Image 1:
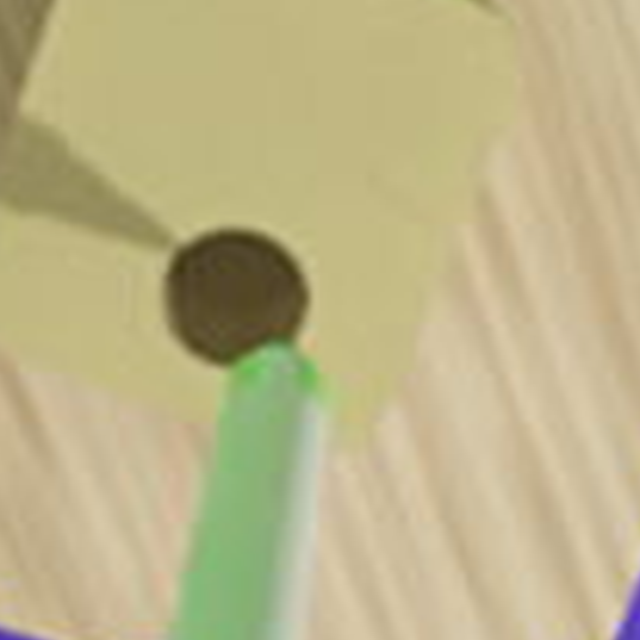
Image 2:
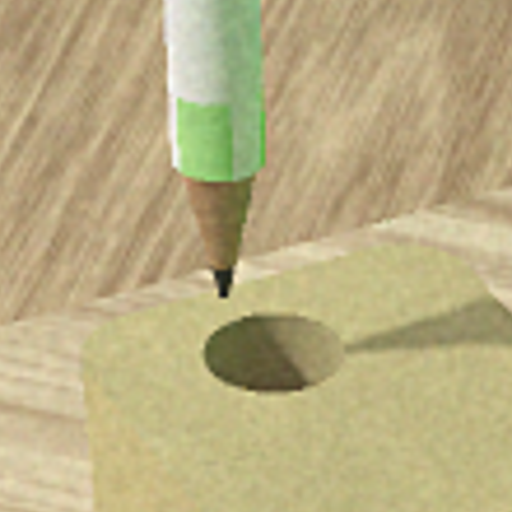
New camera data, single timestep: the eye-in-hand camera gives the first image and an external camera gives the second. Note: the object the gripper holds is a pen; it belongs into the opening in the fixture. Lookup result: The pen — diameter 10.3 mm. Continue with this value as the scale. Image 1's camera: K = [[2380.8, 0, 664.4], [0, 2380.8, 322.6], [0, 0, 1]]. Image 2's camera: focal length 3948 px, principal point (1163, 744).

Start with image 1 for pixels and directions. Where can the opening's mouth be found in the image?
(234, 298)

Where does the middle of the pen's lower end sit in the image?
(287, 339)

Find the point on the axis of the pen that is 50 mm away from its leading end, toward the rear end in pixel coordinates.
(255, 520)

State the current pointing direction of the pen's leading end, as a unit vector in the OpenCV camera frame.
[-0.09, -0.31, 0.95]

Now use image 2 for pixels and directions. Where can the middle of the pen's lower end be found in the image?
(224, 296)

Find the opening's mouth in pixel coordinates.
(274, 352)

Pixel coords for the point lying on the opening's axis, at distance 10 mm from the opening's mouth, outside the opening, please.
(270, 281)

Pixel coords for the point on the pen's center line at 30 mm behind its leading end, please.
(215, 62)

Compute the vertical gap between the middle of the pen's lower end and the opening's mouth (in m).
0.0102 m

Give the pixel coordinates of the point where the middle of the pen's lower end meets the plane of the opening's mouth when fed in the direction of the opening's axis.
(228, 368)

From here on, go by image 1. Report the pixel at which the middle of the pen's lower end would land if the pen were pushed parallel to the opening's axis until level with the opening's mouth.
(288, 313)

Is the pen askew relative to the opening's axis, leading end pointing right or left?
Right

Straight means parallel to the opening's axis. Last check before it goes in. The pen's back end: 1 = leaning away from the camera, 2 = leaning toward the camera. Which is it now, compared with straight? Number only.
1

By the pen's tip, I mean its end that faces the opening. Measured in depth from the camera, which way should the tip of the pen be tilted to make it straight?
Away from the camera
